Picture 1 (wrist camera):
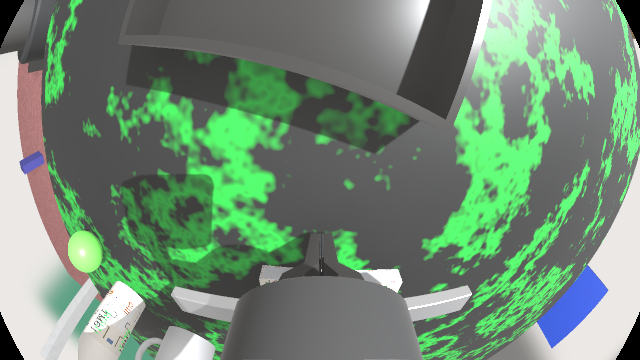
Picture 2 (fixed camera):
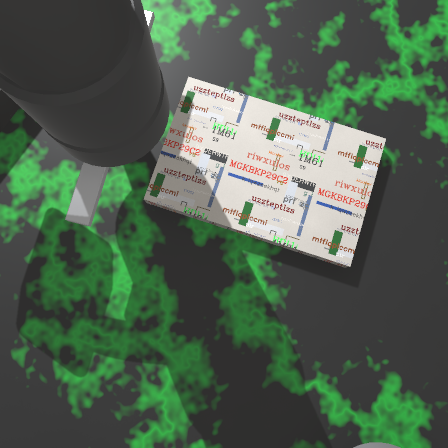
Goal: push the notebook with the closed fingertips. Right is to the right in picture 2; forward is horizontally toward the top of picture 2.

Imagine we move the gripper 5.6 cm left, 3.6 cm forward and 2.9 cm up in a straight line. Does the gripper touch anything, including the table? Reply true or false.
false
